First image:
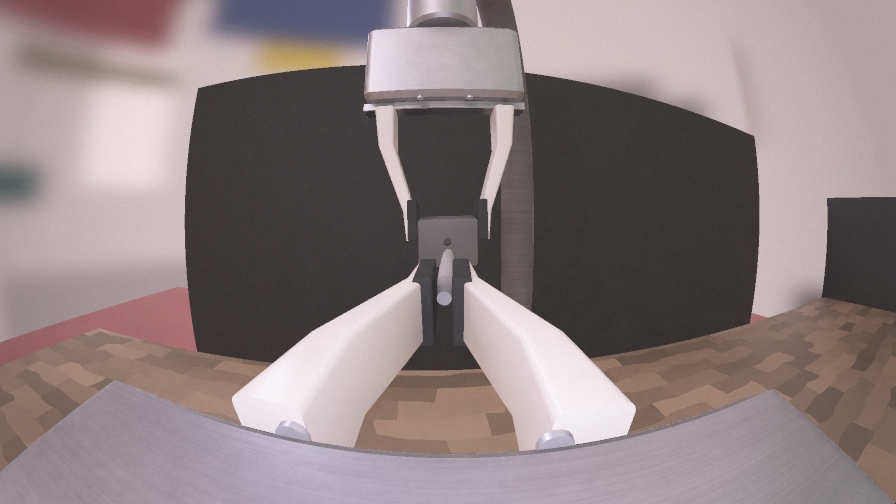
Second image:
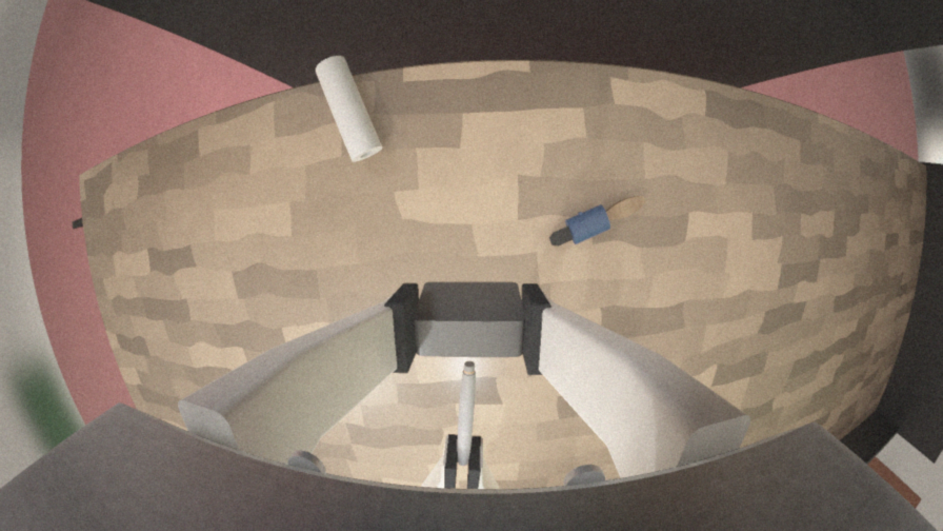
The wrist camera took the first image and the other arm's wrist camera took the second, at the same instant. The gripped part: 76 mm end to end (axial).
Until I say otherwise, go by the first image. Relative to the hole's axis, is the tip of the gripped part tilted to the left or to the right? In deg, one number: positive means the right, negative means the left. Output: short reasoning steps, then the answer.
Tip at (448, 252)
50 mm back along its center line: (446, 277)
If it were straight, that would be at (453, 278)
The difference has a component of 6.9 px to the left
At about 2.19 px/mm, that's 6.9 / 2.19 = 3.2 mm
Its rear end leans asin(3.2 / 50) = 4° that way, so its tip points to the right
=> 4

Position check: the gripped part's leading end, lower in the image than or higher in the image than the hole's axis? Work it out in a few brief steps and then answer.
Tip at (448, 252), hole at (447, 242)
Gap along the axis ≈ 17.3 mm
Pushed straight in, it lands at (447, 246)
Its miss has a component of 4.4 px toward the bottom of the picture
Scale that way ≈ 1.49 px/mm
Offset = 4.4 / 1.49 = 3.0 mm
=> lower

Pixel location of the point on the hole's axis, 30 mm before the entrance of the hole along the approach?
(449, 252)

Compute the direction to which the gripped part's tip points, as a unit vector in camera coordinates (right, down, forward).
[0.03, -0.21, 0.98]

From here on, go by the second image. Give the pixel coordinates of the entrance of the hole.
(468, 335)

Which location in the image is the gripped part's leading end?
(469, 363)

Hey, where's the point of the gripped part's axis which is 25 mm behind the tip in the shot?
(466, 403)

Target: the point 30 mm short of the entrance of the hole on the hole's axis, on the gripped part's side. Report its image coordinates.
(469, 389)

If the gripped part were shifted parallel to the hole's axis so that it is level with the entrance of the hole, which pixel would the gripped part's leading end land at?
(469, 331)
